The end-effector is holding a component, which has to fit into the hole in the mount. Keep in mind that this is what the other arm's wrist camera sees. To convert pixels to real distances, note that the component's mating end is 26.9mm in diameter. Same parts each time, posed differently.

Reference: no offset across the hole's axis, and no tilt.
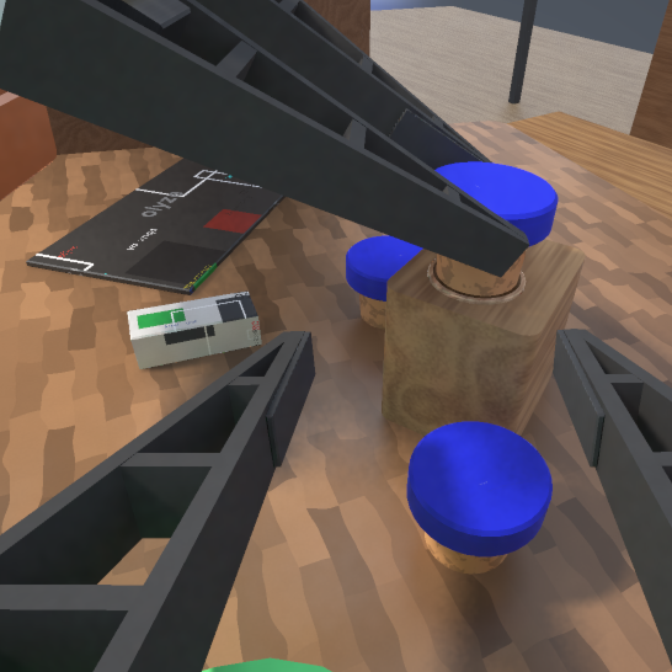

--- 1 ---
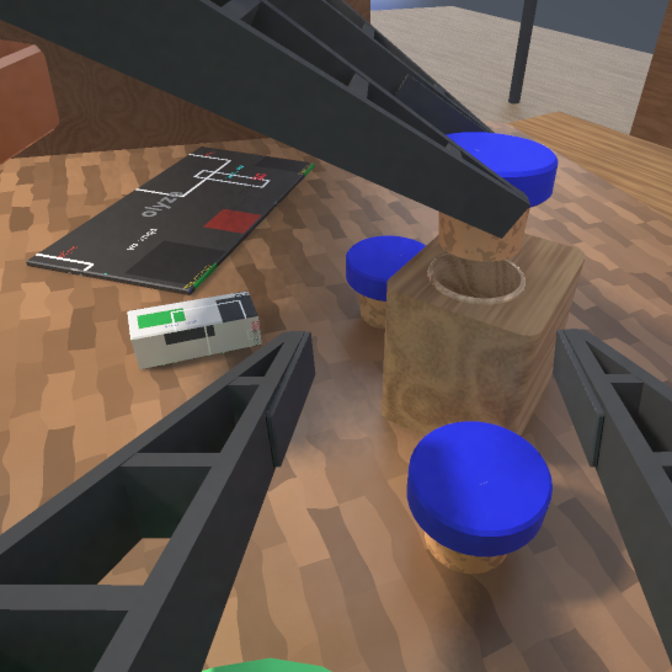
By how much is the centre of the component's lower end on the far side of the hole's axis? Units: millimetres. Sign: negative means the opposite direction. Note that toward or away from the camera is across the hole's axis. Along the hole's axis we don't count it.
5.8

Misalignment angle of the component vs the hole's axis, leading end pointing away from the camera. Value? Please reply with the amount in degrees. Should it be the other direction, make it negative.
-2

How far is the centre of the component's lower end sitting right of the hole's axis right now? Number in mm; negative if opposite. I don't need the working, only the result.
-0.8

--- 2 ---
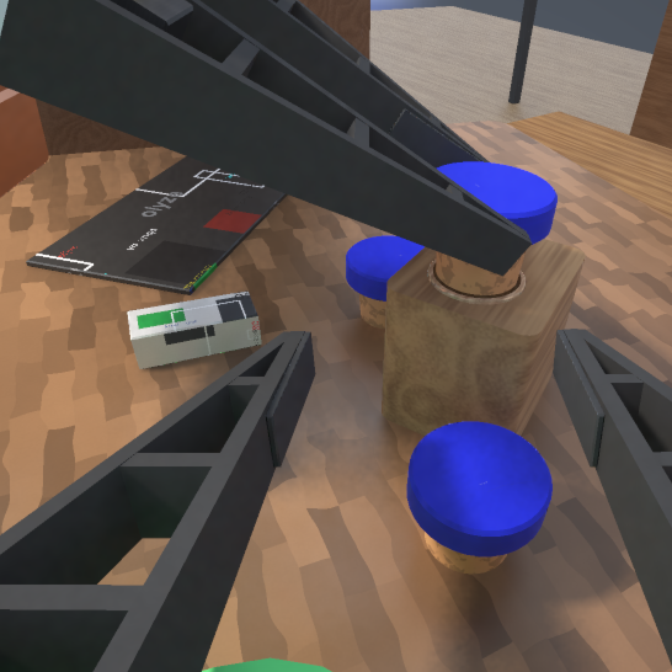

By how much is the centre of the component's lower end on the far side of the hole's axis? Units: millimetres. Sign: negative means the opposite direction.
0.0

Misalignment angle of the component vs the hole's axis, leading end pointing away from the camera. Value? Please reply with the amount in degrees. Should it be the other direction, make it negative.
0

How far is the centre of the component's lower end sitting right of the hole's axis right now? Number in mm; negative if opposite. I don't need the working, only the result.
-0.2

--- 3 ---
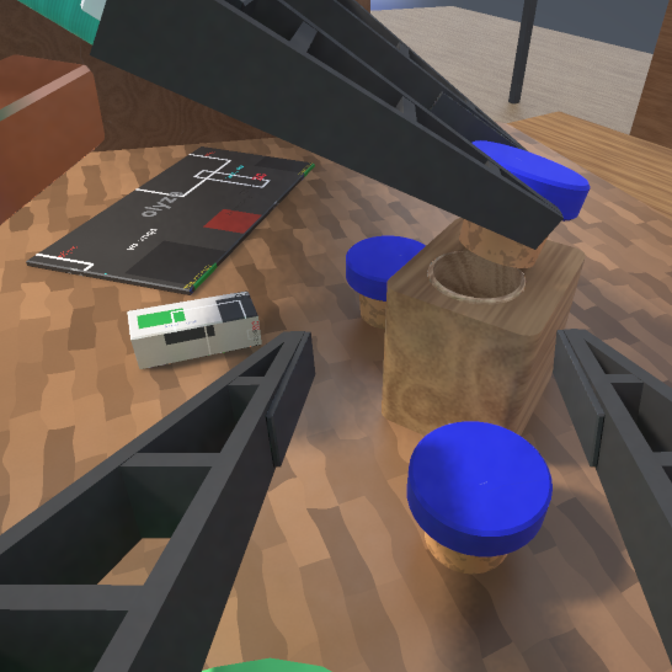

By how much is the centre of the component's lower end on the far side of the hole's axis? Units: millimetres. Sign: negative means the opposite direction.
9.8

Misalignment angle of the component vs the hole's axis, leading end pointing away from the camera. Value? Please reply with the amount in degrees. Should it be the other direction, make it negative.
-10

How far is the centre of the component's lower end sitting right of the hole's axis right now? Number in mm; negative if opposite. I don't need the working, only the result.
4.8

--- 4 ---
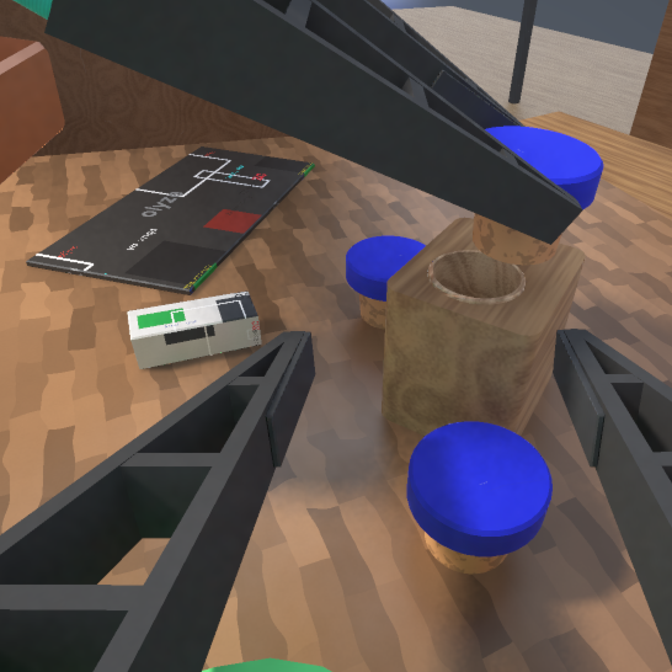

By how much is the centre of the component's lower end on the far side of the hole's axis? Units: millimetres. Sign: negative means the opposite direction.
3.6

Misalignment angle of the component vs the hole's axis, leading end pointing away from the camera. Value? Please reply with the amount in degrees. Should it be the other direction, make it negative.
2

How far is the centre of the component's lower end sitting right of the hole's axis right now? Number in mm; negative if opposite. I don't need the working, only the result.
9.4
